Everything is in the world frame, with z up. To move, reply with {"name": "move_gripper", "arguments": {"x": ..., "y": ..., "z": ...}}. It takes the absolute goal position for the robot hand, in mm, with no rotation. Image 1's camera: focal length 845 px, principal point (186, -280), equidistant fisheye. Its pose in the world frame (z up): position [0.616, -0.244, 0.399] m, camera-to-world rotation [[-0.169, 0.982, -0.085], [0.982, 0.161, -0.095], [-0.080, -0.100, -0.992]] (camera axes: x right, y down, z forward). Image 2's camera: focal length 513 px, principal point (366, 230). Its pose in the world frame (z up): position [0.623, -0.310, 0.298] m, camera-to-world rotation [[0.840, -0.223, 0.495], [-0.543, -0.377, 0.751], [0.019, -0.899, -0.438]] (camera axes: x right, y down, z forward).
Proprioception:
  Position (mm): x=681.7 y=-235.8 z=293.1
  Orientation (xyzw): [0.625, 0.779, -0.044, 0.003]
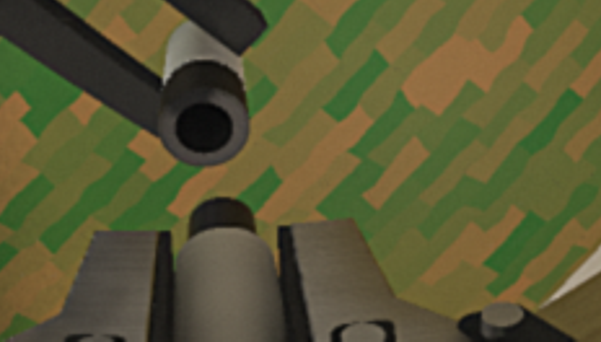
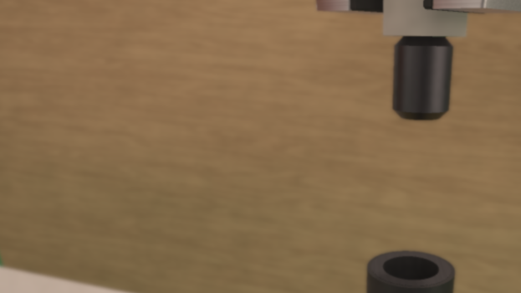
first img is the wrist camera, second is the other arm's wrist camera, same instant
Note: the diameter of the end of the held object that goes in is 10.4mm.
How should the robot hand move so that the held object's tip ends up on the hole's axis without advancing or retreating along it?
{"name": "move_gripper", "arguments": {"x": 679.0, "y": -239.0, "z": 293.5}}
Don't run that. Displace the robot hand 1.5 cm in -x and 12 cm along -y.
{"name": "move_gripper", "arguments": {"x": 666.7, "y": -355.8, "z": 293.1}}
